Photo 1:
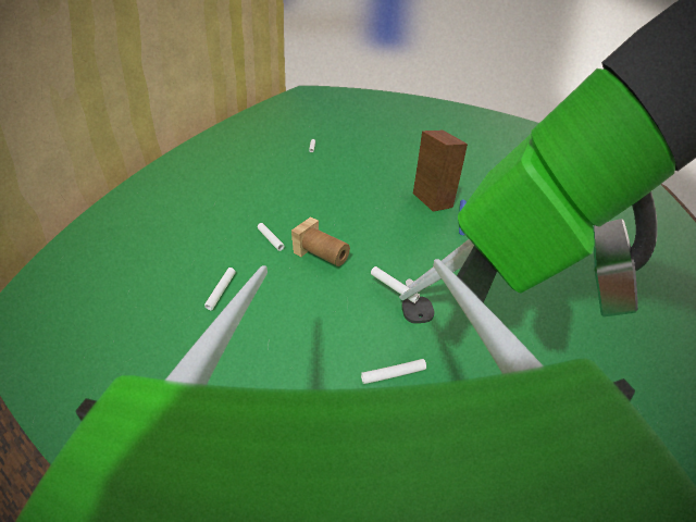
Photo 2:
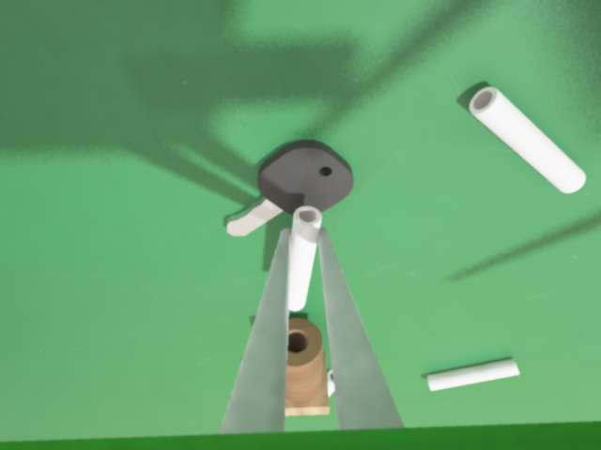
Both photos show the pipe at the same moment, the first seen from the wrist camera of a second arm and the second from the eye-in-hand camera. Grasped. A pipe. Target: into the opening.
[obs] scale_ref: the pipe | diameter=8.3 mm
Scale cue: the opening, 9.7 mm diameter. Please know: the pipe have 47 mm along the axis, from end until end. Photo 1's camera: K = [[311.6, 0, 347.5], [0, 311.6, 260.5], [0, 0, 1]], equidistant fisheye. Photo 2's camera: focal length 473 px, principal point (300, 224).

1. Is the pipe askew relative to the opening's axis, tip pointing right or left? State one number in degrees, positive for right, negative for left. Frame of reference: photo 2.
-7
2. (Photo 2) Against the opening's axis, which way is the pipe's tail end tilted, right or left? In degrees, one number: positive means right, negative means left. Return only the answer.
7
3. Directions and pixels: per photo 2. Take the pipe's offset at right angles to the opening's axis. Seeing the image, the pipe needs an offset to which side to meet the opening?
The left
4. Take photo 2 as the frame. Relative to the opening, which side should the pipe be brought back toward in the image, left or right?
Left
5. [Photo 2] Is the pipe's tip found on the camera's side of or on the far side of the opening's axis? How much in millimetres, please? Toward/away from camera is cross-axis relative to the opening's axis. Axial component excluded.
camera's side, 1 mm
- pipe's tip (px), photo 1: (373, 270)
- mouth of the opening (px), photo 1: (342, 255)
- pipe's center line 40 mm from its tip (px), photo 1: (410, 294)
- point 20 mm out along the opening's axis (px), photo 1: (360, 264)
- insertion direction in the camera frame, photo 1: [-0.81, -0.41, 0.42]
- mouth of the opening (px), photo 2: (295, 341)
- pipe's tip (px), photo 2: (294, 301)
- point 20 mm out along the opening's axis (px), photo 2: (293, 318)
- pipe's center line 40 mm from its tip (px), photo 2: (305, 231)
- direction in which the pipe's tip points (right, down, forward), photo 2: [-0.10, 0.66, 0.74]
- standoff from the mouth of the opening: 34 mm
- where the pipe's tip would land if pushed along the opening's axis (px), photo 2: (297, 342)
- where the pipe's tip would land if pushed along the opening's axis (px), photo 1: (342, 255)
